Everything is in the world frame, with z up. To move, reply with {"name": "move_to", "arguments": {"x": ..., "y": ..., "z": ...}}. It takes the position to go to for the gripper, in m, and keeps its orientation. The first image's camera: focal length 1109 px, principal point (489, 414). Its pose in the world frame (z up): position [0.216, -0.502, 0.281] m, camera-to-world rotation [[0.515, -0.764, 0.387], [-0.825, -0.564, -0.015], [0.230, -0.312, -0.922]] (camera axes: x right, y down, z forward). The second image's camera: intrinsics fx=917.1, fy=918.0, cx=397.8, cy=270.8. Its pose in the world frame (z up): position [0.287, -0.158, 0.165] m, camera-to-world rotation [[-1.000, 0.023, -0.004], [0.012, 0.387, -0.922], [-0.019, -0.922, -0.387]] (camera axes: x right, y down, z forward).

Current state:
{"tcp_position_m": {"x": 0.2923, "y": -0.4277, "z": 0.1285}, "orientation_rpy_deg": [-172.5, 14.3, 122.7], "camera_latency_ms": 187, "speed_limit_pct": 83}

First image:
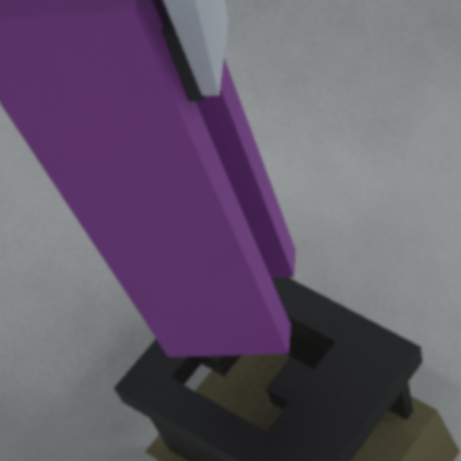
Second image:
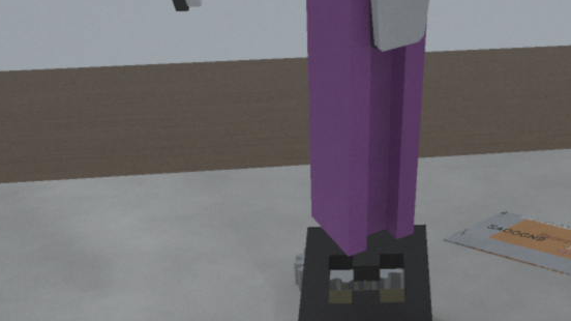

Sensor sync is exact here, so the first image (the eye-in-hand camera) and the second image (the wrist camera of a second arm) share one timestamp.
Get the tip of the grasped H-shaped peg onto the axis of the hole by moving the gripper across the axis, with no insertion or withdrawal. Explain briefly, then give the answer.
Now at {"x": 0.2923, "y": -0.4277, "z": 0.1285}
Move by {"x": -0.0005, "y": 0.0000, "z": 0.0000}
x: 0.2923 - 0.0005 = 0.2918
y: -0.4277 + 0.0000 = -0.4277
z: 0.1285 + 0.0000 = 0.1285
So: {"name": "move_to", "arguments": {"x": 0.2918, "y": -0.4277, "z": 0.1285}}
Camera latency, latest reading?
187 ms
